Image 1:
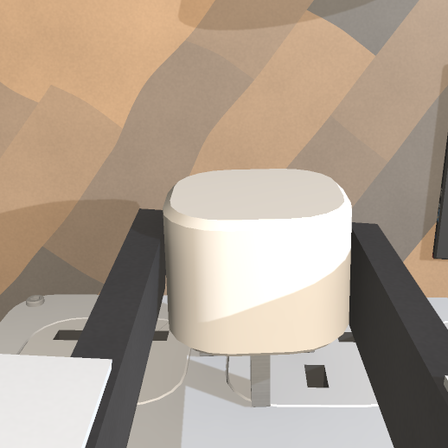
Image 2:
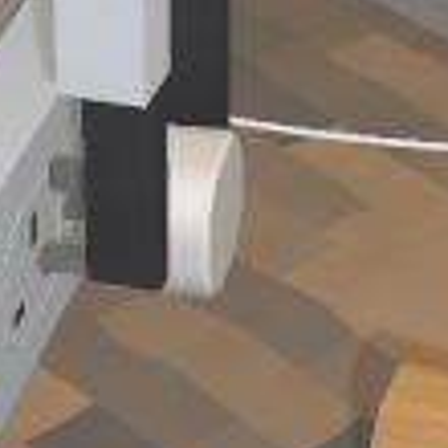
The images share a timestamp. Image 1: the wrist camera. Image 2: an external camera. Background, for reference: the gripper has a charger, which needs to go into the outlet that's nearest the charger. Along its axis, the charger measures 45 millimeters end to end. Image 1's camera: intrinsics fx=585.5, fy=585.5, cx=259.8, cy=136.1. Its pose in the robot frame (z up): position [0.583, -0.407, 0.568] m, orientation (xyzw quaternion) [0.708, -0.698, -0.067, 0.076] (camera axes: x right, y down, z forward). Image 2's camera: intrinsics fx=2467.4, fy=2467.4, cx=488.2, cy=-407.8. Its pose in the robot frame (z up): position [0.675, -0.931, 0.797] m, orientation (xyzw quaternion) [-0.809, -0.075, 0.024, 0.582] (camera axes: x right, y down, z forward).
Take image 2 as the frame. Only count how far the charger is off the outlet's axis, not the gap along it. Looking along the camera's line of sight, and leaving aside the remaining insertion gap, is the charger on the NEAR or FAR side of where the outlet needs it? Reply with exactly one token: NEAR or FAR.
FAR
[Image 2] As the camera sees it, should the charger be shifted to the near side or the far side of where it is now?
the near side
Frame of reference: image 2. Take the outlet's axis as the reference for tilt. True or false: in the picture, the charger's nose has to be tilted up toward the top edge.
True
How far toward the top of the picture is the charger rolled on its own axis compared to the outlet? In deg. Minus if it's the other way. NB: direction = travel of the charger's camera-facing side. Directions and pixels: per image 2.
-1.9
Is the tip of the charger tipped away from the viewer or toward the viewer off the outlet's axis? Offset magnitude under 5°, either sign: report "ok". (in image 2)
ok
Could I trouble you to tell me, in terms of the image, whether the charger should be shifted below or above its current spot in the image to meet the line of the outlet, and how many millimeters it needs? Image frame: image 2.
Below, 14.2 mm
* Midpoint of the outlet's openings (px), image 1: (313, 357)
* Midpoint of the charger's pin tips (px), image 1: (258, 374)
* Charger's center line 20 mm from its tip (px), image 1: (257, 296)
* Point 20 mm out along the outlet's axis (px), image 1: (315, 282)
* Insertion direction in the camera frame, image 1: [-0.02, 0.98, 0.20]
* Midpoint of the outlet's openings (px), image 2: (33, 255)
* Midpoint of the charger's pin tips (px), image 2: (52, 199)
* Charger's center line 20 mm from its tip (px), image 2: (129, 205)
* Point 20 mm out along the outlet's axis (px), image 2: (111, 266)
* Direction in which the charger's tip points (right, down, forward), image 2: [-0.99, -0.06, 0.11]
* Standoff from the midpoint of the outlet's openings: 0.5 mm
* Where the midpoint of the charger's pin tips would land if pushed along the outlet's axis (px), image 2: (50, 198)
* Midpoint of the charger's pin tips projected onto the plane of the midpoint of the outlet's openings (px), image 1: (258, 376)
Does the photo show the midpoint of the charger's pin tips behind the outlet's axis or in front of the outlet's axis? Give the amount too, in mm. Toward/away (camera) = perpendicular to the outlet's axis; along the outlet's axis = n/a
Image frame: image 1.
8.9 mm in front
